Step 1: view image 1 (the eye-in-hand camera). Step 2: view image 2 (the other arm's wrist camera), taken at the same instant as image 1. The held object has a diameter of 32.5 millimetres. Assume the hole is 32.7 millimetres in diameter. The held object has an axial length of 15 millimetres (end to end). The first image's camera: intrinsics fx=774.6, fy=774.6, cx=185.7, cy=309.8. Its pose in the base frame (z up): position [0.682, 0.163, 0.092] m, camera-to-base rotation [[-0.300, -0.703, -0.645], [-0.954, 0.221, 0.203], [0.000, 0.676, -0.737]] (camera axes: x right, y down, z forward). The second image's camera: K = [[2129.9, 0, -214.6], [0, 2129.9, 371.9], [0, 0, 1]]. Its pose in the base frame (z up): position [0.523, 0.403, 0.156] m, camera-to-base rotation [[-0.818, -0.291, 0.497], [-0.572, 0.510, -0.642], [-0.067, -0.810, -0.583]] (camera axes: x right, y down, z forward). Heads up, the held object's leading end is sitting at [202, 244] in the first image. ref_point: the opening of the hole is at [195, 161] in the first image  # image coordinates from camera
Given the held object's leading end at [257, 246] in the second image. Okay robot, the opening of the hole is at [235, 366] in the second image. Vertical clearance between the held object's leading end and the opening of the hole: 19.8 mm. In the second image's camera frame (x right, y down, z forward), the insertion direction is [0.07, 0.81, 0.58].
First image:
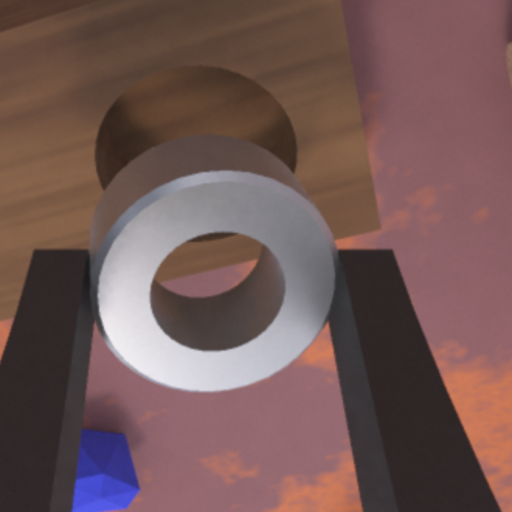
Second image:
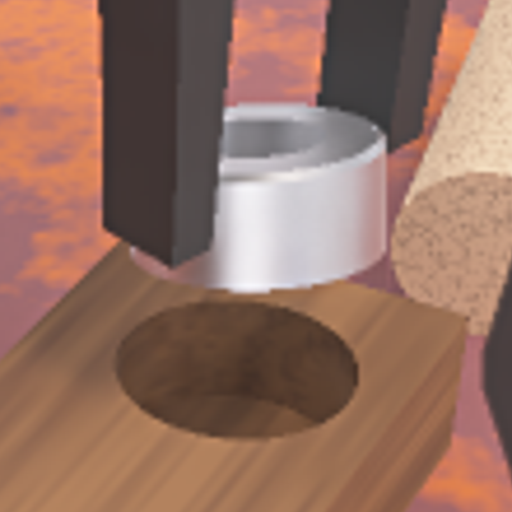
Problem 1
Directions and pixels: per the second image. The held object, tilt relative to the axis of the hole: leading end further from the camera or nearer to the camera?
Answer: nearer

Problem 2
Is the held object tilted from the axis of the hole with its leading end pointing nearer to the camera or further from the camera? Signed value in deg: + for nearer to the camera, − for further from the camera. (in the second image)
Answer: 13

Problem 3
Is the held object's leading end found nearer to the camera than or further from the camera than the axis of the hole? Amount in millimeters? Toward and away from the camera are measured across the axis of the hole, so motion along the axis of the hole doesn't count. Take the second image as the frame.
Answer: 0.4 mm nearer

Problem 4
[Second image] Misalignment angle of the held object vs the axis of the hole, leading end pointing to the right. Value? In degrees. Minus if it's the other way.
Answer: 5

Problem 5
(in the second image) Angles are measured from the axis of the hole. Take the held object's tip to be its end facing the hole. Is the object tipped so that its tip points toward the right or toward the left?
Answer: Its tip points toward the right.
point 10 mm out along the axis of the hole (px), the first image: [196, 196]
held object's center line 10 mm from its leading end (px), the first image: [212, 276]
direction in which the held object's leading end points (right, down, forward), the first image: [-0.12, -0.51, 0.85]
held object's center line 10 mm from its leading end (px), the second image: [256, 172]
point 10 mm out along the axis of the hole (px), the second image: [239, 305]
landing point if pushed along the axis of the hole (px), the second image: [248, 369]
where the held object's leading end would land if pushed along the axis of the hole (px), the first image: [200, 169]

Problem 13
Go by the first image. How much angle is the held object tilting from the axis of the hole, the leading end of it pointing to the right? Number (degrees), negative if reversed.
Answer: -7

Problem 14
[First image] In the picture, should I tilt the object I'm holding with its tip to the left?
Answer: No

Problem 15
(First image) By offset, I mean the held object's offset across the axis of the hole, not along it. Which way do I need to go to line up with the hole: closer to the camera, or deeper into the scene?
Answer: Closer to the camera.

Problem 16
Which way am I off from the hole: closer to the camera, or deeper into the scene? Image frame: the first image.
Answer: Deeper into the scene.
